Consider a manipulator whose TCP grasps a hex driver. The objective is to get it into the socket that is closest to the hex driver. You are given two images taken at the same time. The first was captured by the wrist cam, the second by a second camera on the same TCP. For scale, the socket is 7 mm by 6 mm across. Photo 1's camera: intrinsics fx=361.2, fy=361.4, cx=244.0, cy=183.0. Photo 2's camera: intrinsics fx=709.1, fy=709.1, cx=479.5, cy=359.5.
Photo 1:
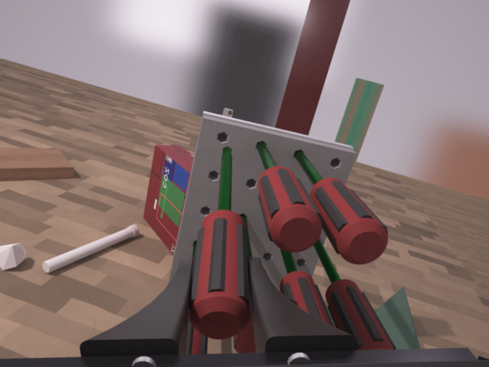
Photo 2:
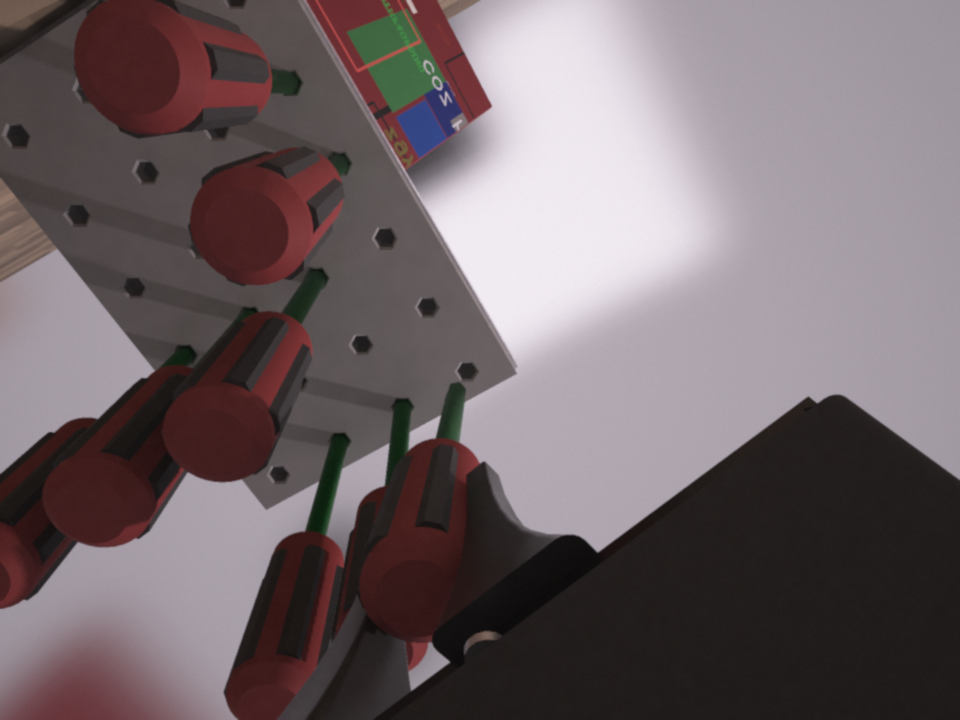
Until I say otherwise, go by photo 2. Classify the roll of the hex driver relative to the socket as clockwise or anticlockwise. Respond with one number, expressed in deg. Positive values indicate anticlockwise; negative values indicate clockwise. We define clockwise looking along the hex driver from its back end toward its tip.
12
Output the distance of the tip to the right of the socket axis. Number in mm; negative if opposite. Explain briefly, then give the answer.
Tip at (456, 390), socket at (466, 371)
Gap along the axis ≈ 18.6 mm
Pushed straight in, it lands at (454, 369)
Its miss has a component of 11.7 px to the left
Scale that way ≈ 2.83 px/mm
Offset = 11.7 / 2.83 = 4.1 mm
=> -4.1
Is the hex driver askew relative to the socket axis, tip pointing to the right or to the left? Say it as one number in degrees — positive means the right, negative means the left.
4
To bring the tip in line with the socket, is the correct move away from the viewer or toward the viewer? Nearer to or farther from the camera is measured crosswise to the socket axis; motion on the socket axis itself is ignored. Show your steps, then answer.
Photo 2: tip at (456, 390), socket at (466, 371)
Photo 1: tip at (227, 150), socket at (222, 137)
Let g be the gap along the axis, d the offset away from photo 2's camera, and s the offset to the right in photo 2
s ≈ -4.1 mm
In photo 2 it looks 5.6 mm out along the axis: 0.36 g + 0.93 d + 0.02 s = 5.6
In photo 1 it looks 7.7 mm out along the axis: 0.23 g - 0.76 d - 0.6 s = 7.7
Solving: g = 18.9 mm, d = -1.2 mm
=> away
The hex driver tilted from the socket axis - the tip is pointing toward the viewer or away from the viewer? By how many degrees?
9° away
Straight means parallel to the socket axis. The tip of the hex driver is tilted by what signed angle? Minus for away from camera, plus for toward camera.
-9°
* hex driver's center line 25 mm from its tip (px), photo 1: (226, 169)
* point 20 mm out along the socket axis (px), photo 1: (222, 145)
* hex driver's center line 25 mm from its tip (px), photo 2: (452, 411)
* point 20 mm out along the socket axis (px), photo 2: (469, 393)
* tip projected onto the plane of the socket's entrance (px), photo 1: (226, 142)
